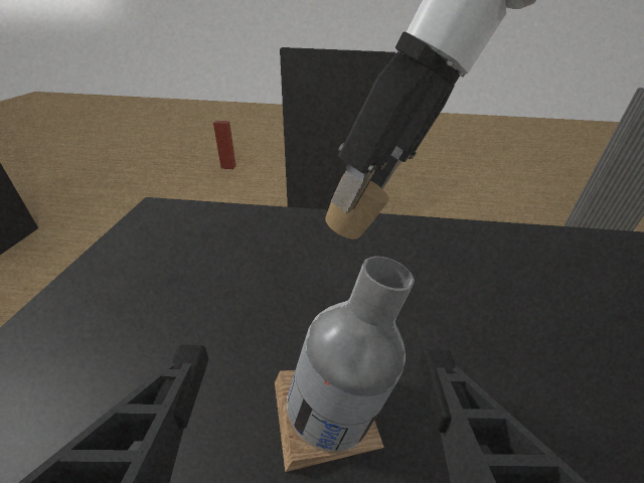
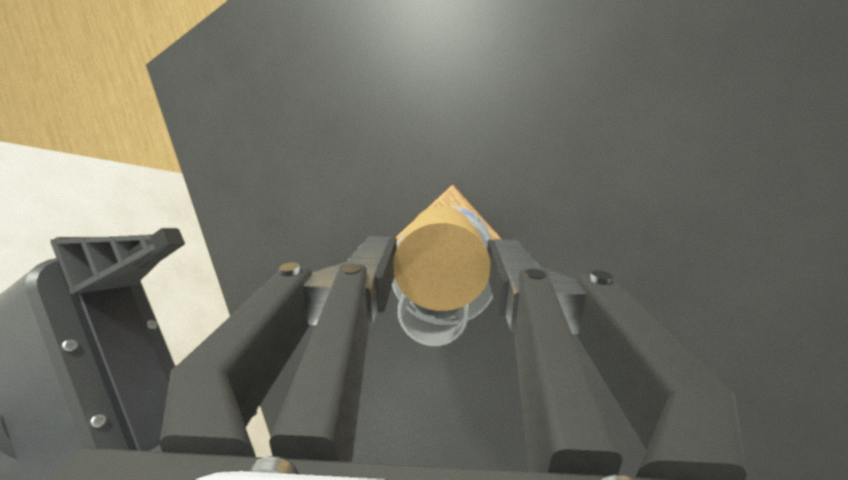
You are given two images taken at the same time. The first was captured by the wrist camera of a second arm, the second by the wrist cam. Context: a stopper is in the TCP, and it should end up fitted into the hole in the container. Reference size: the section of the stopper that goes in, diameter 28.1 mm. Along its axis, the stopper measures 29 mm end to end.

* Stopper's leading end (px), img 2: [441, 236]
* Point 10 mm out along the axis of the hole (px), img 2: [429, 323]
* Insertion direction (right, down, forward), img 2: [0.13, -0.19, 0.97]
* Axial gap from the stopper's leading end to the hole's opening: 11.3 mm
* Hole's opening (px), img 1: [388, 271]
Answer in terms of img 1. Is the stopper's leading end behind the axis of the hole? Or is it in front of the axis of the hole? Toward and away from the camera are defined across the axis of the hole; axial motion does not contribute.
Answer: Behind
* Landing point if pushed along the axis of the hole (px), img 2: [443, 231]
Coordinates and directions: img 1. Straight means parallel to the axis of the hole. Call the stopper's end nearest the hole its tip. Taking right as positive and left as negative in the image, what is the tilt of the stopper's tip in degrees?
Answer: -11°
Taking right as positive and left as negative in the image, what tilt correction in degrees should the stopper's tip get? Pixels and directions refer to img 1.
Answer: 11°
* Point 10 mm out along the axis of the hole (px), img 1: [394, 258]
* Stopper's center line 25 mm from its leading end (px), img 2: [441, 264]
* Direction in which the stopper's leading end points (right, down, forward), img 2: [0.05, -0.36, 0.93]
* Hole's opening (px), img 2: [432, 313]
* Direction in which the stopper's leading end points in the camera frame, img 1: [-0.43, 0.74, 0.52]
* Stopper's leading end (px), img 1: [343, 226]
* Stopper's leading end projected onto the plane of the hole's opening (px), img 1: [338, 241]
